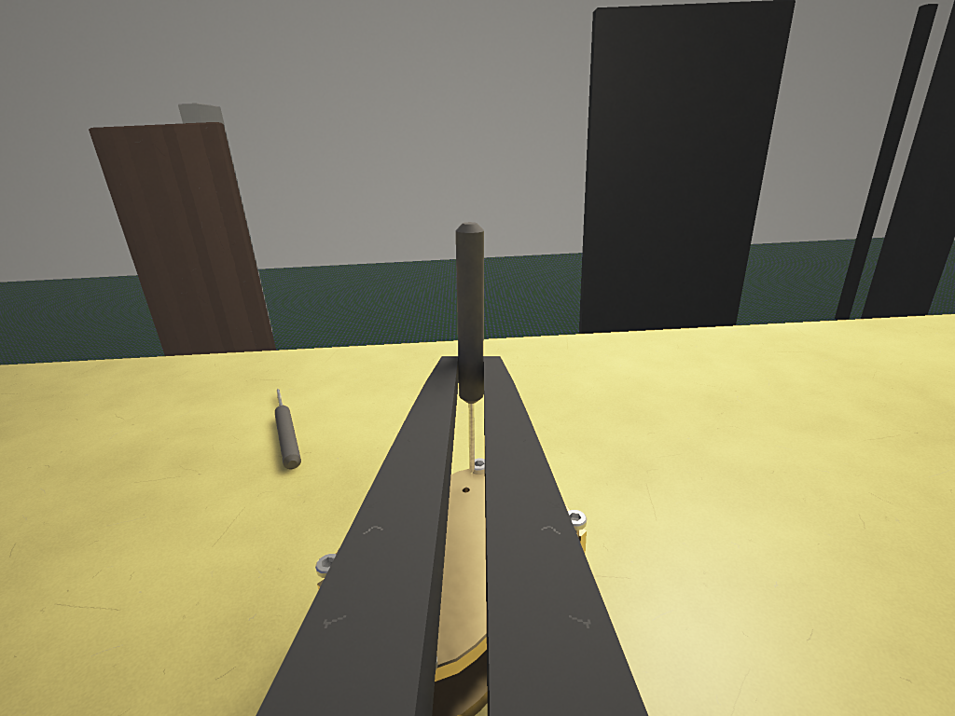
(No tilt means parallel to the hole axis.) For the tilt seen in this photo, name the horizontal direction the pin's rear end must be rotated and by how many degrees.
Left, 2°
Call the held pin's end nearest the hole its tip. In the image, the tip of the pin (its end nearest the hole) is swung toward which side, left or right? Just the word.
left
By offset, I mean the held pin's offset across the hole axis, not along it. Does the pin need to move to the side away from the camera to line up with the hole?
No
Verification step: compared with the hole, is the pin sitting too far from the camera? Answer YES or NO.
YES
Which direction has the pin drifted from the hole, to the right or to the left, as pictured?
It has drifted to the right.
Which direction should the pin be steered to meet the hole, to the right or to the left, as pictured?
It should be steered to the left.
